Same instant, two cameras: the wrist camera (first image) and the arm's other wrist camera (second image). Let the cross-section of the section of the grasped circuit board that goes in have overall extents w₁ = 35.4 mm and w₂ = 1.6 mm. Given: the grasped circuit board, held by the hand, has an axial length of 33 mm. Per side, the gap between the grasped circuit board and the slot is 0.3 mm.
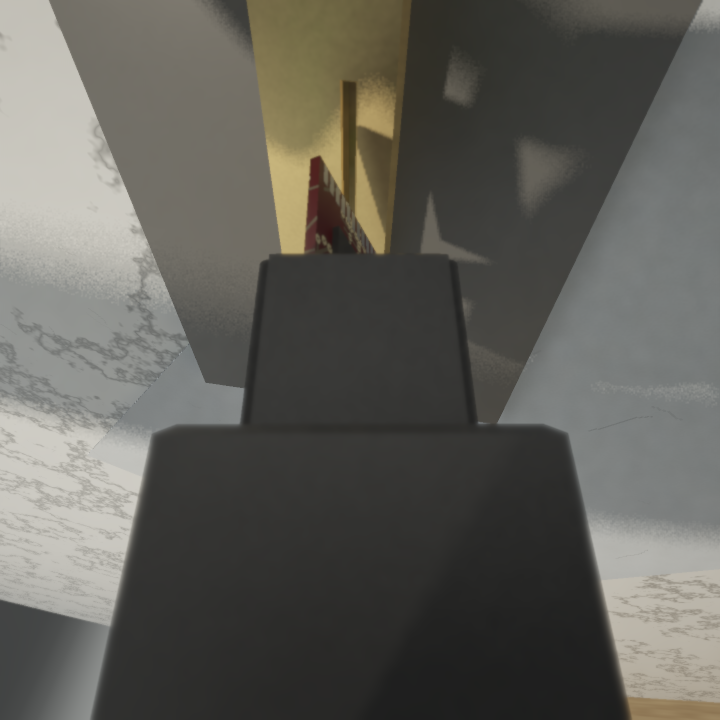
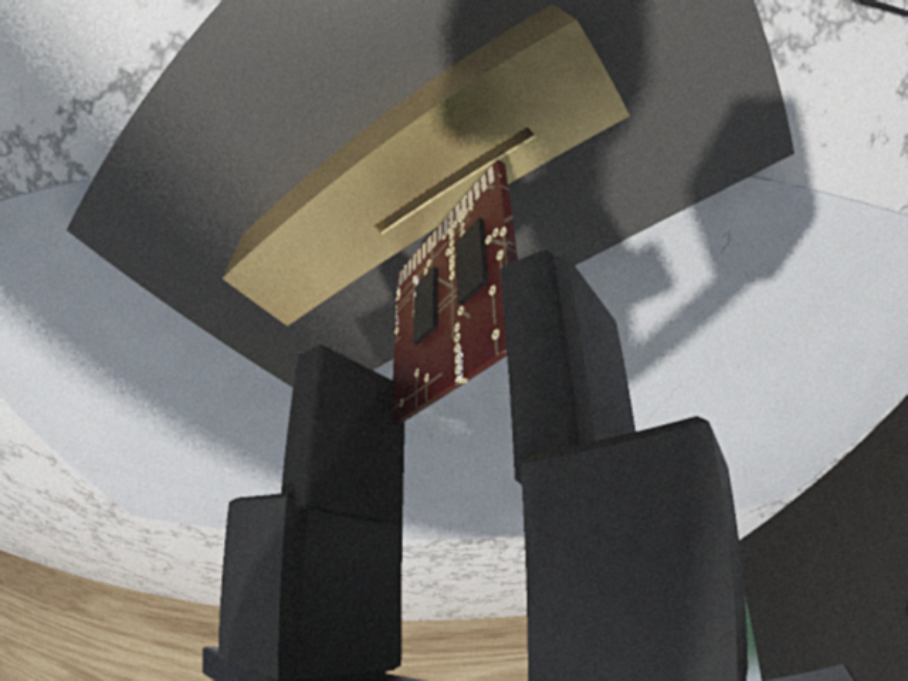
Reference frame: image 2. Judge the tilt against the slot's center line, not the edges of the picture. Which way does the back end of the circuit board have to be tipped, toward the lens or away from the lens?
Toward the lens
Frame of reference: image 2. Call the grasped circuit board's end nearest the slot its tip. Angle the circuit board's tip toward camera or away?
away
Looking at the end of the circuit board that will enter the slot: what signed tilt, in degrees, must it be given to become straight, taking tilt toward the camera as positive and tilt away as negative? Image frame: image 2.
-12.3°
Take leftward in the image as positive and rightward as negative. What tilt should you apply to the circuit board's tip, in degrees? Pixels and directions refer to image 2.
1.8°
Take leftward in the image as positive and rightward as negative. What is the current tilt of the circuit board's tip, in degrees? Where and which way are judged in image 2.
-1.8°
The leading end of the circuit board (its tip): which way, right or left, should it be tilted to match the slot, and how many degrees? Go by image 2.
Left, 1.8°
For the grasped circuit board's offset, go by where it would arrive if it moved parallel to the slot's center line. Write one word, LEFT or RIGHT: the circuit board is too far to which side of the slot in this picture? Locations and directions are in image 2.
LEFT
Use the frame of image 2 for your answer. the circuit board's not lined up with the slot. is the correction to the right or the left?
to the right
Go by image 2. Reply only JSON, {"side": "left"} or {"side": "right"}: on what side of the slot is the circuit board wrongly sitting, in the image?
{"side": "left"}
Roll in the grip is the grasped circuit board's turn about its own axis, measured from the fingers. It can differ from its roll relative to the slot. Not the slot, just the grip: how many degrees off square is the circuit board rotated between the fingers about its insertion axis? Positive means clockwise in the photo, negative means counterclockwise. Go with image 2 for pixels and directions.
-23.0°
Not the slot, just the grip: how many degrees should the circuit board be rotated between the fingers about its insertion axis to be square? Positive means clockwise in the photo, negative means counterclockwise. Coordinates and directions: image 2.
23.0°
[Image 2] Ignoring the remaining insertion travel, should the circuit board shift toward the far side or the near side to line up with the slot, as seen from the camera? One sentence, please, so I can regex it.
It should shift toward the near side.
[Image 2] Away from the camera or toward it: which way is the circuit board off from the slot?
away
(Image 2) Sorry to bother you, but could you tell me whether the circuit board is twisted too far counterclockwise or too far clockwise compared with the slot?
Counterclockwise
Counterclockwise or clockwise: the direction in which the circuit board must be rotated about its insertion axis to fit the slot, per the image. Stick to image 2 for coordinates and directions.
clockwise
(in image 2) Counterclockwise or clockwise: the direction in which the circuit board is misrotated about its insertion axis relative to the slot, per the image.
counterclockwise
